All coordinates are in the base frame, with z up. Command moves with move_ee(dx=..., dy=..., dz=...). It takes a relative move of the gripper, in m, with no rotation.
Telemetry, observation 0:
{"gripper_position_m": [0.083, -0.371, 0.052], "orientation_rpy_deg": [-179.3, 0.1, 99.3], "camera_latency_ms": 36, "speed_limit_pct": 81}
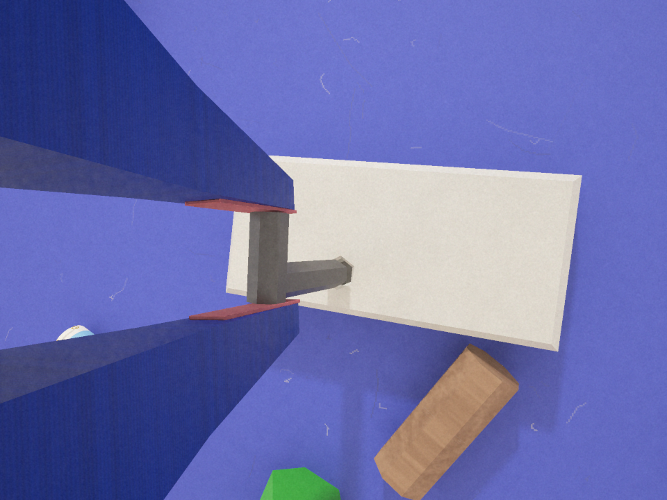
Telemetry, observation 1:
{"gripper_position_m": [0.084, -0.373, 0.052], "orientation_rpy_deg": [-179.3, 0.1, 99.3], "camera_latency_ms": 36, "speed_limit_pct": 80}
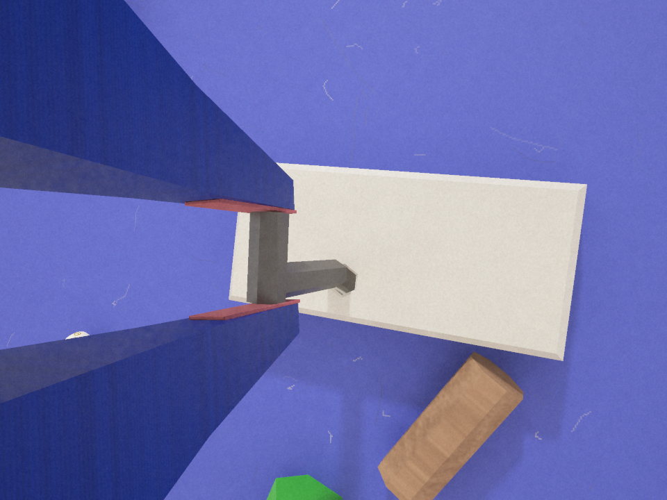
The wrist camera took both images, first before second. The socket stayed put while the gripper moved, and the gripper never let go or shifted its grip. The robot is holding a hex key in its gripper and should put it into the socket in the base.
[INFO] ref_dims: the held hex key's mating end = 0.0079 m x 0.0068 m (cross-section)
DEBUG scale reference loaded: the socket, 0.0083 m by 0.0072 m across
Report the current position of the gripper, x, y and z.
[0.084, -0.373, 0.052]

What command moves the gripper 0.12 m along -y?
move_ee(dx=0.000, dy=-0.120, dz=0.000)
